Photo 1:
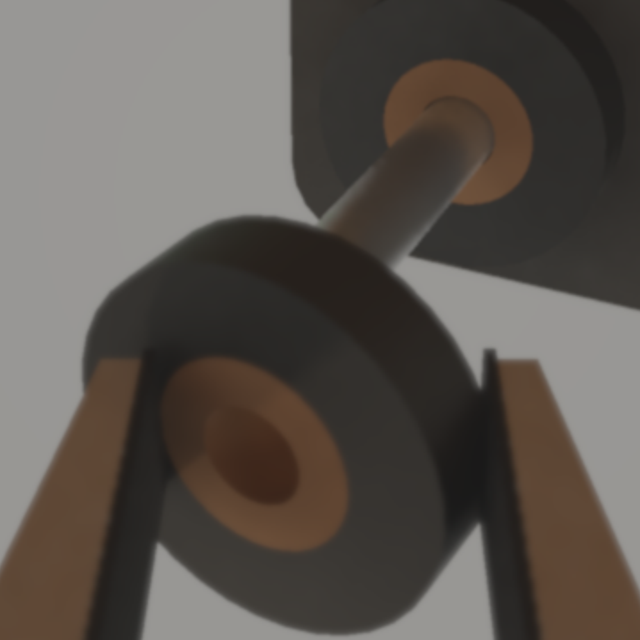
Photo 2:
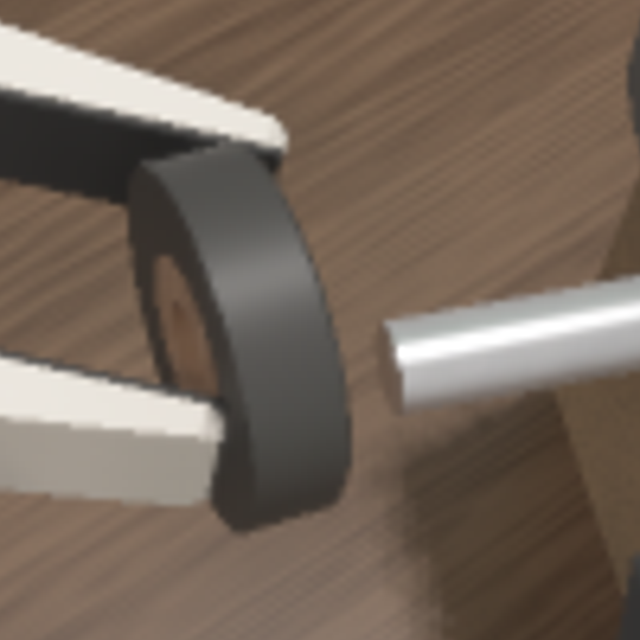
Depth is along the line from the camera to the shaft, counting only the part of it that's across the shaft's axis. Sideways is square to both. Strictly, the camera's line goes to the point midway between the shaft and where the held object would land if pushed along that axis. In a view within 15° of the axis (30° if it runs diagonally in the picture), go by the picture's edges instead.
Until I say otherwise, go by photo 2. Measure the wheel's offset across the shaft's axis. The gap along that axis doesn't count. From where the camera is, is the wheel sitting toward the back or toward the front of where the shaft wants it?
back

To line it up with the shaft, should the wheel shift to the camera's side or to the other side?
the camera's side

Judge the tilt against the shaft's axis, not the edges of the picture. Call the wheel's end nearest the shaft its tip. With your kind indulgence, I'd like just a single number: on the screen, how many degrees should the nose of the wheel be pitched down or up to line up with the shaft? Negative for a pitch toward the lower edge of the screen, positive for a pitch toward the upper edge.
-5.7°

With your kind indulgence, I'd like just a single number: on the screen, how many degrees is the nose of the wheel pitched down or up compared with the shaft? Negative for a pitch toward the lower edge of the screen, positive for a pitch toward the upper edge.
+5.7°

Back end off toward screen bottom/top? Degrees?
Toward screen bottom, 5.7°

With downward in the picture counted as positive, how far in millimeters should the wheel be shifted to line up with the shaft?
+6.3 mm

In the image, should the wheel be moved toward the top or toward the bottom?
Bottom

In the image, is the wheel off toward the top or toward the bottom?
Top

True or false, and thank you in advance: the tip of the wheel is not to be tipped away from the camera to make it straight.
True
